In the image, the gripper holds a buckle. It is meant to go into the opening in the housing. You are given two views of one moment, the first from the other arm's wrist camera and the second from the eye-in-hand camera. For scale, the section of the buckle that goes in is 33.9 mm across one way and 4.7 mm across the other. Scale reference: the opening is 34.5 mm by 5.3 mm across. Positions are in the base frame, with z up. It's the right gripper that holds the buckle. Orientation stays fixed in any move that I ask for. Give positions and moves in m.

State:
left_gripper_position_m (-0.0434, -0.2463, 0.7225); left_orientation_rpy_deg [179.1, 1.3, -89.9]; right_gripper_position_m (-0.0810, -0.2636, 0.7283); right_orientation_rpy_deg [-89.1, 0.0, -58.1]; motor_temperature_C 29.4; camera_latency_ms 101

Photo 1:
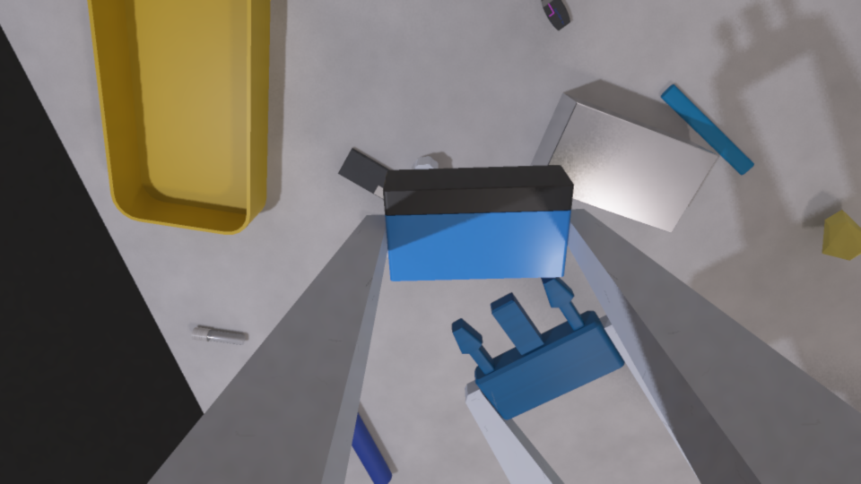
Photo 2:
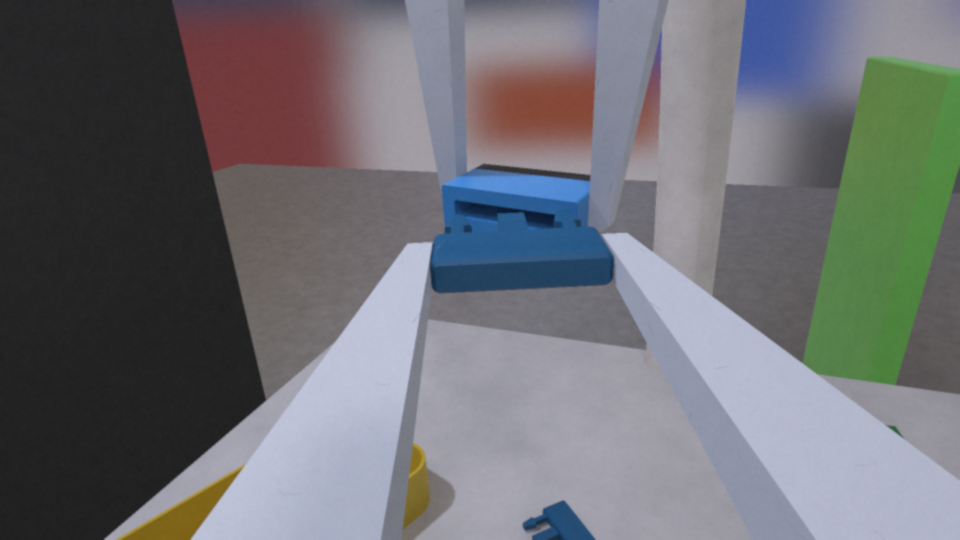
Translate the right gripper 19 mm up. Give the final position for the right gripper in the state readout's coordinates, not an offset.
(-0.0810, -0.2636, 0.7473)
